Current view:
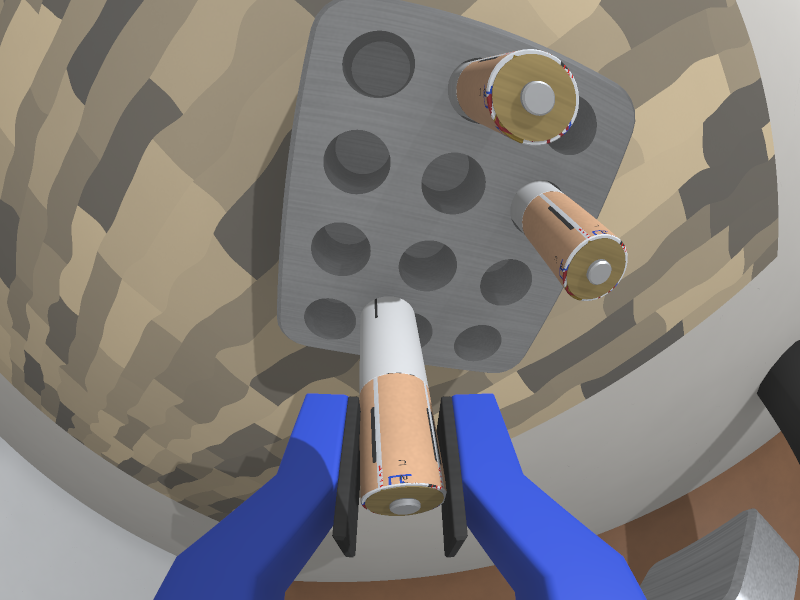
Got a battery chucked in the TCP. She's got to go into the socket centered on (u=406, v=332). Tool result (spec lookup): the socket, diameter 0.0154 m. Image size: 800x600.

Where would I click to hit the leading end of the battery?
[387, 318]
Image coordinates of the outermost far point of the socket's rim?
[407, 351]
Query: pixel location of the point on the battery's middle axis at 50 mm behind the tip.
[404, 503]
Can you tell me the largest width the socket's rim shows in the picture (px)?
51 px
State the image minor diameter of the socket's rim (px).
39 px
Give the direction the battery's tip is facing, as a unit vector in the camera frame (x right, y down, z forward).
[-0.08, -0.56, 0.82]
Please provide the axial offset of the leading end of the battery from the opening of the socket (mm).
7.0 mm
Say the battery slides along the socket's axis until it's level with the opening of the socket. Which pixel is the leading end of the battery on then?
[387, 302]
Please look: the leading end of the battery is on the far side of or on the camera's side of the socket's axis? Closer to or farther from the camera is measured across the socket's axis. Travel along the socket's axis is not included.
Camera's side
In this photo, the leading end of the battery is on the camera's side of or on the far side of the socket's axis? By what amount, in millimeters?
Camera's side, 11.3 mm
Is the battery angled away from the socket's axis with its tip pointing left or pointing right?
Left
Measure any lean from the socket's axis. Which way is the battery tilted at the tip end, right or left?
Left
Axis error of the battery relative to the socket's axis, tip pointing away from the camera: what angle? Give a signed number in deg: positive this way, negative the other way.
+0.5
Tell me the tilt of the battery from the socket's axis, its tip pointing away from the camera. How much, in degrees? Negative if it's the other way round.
+0.5
